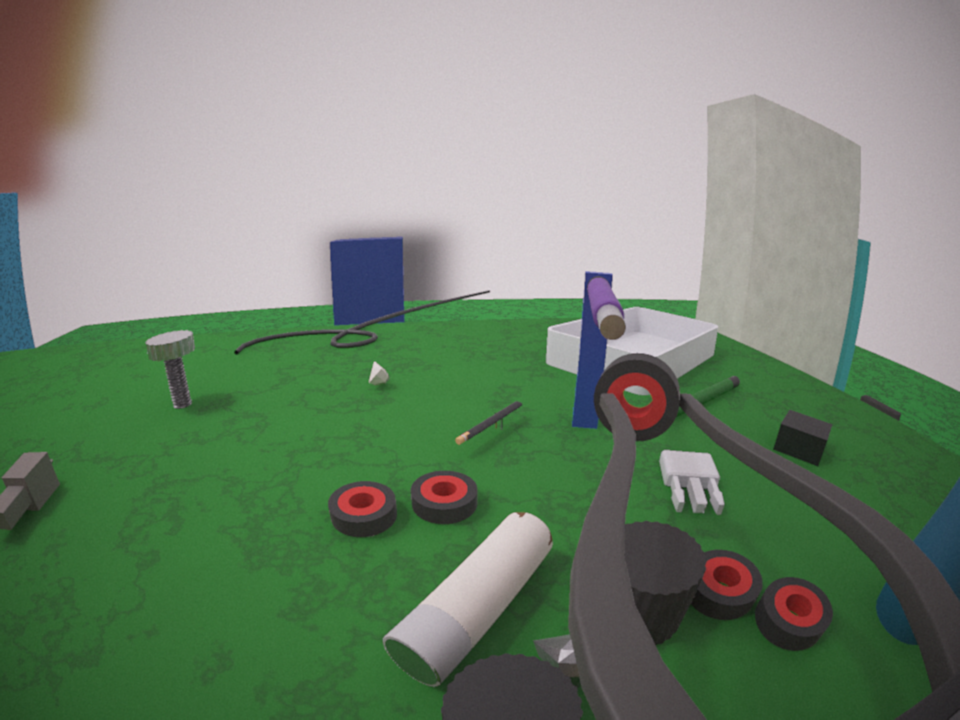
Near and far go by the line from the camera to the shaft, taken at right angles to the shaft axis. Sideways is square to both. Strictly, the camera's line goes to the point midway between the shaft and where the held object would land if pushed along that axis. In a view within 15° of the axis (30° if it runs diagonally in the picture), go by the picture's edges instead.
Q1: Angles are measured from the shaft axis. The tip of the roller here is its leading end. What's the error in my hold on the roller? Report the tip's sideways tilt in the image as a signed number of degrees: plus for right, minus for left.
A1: 12.7°

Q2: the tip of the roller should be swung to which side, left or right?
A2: left

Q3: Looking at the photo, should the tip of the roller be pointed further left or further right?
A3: It should be pointed further left.

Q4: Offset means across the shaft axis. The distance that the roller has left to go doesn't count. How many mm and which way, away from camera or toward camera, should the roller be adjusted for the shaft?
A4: 25 mm toward the camera.

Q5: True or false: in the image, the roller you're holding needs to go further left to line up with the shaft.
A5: True

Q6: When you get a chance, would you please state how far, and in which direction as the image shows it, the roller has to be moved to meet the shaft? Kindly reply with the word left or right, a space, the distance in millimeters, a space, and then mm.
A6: left 1 mm
